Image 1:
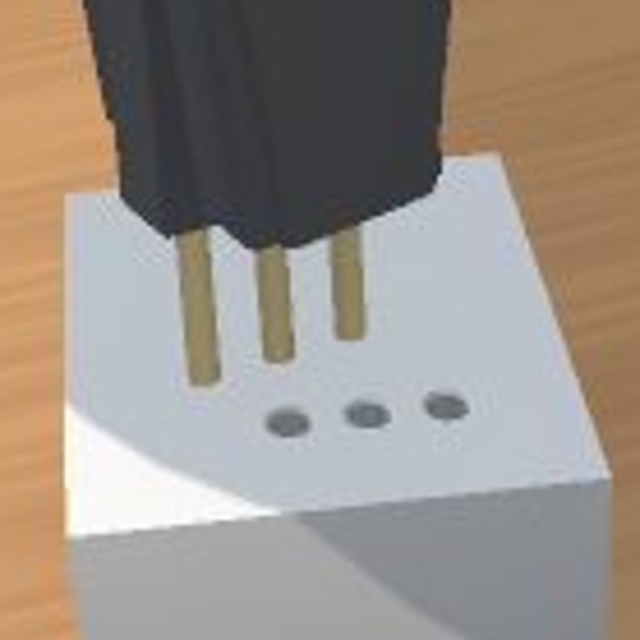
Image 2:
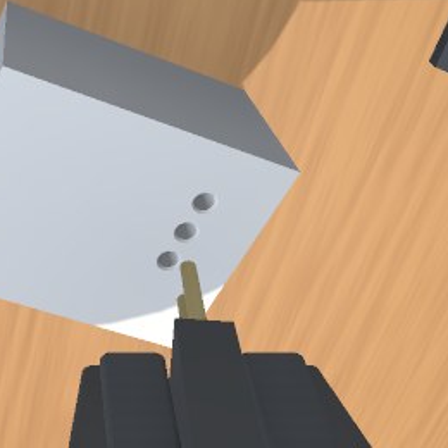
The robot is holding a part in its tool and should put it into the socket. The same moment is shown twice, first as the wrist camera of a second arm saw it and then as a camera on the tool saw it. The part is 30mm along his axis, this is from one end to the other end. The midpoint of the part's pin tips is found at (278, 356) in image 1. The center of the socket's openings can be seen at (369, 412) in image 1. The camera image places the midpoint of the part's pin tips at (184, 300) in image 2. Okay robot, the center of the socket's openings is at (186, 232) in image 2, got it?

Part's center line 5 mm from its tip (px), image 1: (273, 283)
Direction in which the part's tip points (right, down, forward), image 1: [0.05, 0.93, 0.37]
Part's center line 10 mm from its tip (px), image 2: (195, 367)
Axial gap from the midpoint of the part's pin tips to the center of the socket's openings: 5.9 mm
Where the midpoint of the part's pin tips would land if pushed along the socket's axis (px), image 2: (174, 265)
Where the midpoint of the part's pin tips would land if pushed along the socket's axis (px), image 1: (284, 432)

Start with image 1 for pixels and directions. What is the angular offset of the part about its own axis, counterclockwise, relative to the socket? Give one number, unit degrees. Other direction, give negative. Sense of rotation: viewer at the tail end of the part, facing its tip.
+23

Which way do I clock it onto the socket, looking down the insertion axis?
Clockwise

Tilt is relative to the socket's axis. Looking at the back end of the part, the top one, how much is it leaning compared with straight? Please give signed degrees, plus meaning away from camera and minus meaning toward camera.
+7°

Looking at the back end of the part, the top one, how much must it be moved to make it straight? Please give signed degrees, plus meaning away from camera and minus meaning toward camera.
-7°

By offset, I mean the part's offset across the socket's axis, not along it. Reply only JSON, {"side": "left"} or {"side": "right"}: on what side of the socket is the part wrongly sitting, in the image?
{"side": "left"}

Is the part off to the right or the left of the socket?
It's off to the left.

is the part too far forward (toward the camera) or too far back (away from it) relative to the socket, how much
too far forward, 1.5 mm

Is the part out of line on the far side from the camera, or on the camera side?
On the camera side, 1.5 mm.
